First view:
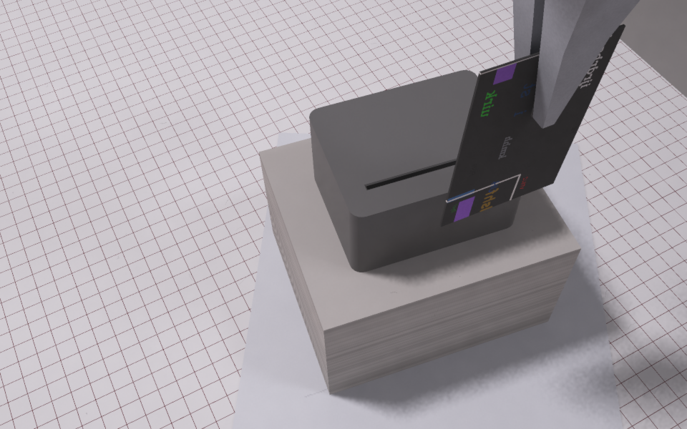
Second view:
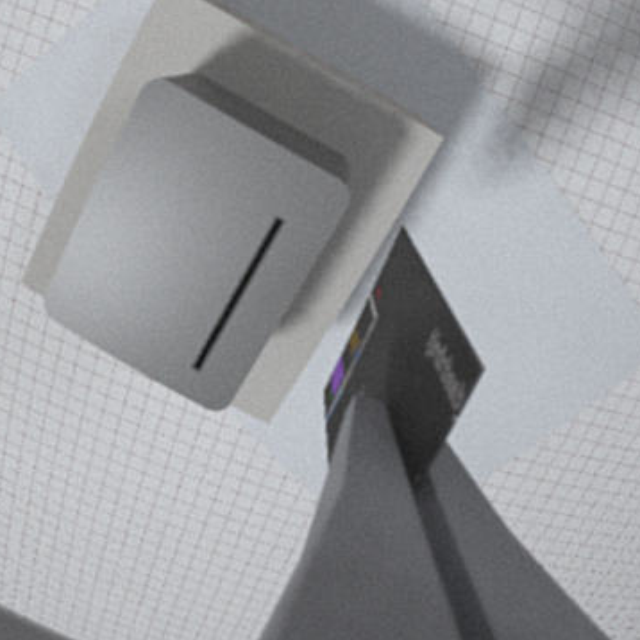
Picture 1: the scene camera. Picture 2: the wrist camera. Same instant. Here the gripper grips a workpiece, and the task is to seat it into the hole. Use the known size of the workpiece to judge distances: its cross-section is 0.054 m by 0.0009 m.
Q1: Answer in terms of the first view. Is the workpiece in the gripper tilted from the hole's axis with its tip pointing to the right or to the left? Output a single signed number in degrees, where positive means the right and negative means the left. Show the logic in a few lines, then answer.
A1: Tip at (497, 204)
50 mm back along its center line: (527, 123)
If it were straight, that would be at (519, 120)
The difference has a component of 8.1 px to the right
At about 2.9 px/mm, that's 8.1 / 2.9 = 2.8 mm
Its tail end leans asin(2.8 / 50) = 3° that way, so its tip points to the left
Answer: -3
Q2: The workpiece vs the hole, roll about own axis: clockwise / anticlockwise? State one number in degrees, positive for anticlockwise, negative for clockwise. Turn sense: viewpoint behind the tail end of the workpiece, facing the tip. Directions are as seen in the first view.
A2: 6
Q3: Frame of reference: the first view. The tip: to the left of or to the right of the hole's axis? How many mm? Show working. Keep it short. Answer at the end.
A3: Tip at (497, 204), hole at (426, 170)
Gap along the axis ≈ 7.8 mm
Pushed straight in, it lands at (494, 215)
Its miss has a component of 75.6 px to the right
Scale that way ≈ 2.36 px/mm
Offset = 75.6 / 2.36 = 32.0 mm
Answer: Right, 32.0 mm
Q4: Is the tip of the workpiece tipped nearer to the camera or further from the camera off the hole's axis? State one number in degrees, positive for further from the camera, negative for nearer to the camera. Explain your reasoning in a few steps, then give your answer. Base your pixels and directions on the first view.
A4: Tip at (497, 204)
50 mm back along its center line: (527, 123)
If it were straight, that would be at (519, 120)
The difference has a component of 1.9 px nearer to the camera
At about 2.07 px/mm, that's 1.9 / 2.07 = 0.9 mm
Its tail end leans asin(0.9 / 50) = 1° that way, so its tip points further from the camera
Answer: 1
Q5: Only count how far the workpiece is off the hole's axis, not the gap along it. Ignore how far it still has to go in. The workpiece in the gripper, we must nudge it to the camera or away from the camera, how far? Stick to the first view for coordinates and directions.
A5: Away from the camera, 17.7 mm.
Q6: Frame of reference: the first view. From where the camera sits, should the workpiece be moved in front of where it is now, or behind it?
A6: behind
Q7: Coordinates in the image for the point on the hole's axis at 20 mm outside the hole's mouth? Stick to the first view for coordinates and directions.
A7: (429, 140)
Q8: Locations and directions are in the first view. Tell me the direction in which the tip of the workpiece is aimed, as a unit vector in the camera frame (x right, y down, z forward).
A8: [-0.03, 0.55, 0.83]
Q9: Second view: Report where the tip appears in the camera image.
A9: (362, 312)
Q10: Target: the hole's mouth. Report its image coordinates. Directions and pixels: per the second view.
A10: (235, 298)
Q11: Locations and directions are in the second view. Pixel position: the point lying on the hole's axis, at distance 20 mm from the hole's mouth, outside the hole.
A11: (224, 325)
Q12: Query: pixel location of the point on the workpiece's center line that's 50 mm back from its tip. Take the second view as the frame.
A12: (382, 399)
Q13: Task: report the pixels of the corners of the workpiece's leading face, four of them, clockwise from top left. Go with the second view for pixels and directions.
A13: (399, 229), (402, 230), (327, 387), (325, 386)
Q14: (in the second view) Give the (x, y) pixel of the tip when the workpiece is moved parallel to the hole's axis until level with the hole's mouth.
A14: (361, 301)
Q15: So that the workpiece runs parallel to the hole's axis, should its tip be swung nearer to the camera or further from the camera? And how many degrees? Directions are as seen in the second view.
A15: Nearer, 1 degree
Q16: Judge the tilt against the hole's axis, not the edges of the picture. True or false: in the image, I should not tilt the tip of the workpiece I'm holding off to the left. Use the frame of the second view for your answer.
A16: True
